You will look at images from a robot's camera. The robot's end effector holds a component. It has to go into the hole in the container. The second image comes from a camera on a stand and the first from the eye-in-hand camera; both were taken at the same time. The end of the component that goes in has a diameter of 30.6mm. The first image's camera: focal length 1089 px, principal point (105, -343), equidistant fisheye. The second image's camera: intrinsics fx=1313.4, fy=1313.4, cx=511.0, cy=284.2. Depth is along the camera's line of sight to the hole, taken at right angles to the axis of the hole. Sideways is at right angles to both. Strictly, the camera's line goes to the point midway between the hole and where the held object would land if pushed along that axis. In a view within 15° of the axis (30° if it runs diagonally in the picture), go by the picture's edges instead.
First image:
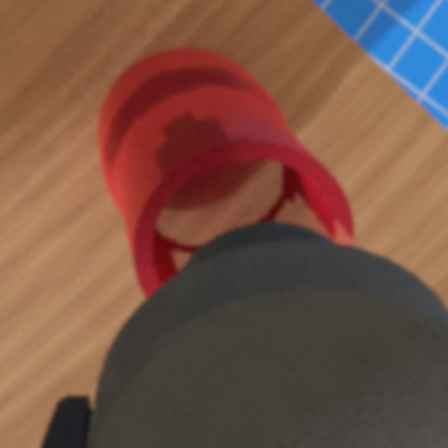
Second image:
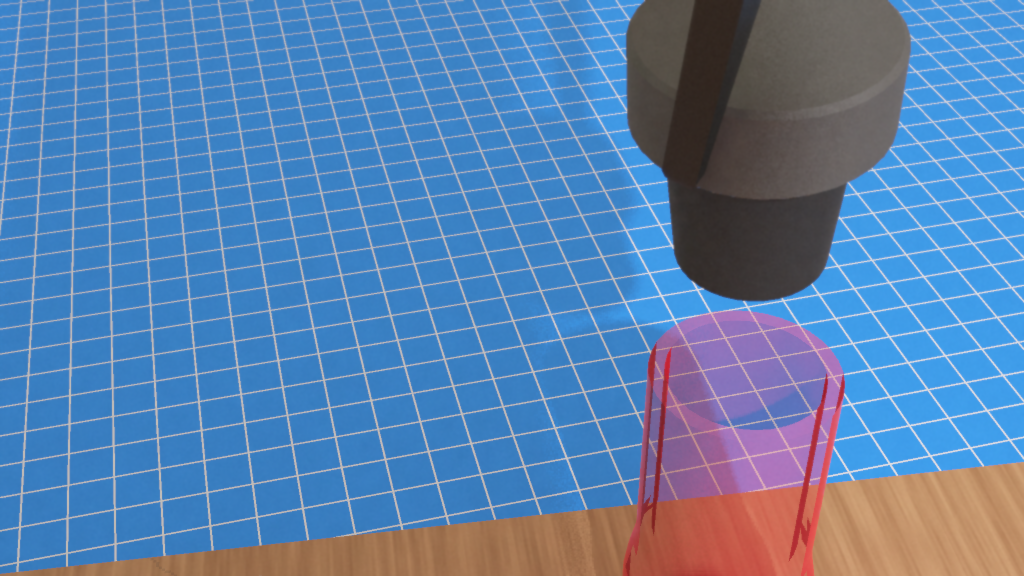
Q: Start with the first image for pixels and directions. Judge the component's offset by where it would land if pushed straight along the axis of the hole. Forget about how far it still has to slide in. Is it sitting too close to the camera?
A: Yes

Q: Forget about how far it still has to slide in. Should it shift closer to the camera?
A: No

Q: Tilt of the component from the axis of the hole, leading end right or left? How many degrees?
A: Right, 6.1°
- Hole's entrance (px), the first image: (245, 245)
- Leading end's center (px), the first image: (266, 308)
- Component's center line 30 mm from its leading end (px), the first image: (285, 407)
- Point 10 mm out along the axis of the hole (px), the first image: (256, 265)
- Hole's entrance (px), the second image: (745, 372)
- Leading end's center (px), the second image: (750, 247)
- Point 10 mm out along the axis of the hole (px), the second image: (751, 333)
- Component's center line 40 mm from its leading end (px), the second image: (764, 58)
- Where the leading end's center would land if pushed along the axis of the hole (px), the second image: (733, 377)
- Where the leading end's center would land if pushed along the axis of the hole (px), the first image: (230, 239)

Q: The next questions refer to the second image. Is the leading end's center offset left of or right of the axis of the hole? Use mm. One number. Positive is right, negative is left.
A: -2.2

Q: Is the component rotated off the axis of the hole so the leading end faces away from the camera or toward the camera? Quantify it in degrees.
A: Away, 6.2°

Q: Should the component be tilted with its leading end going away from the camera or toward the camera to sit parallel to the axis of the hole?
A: Toward
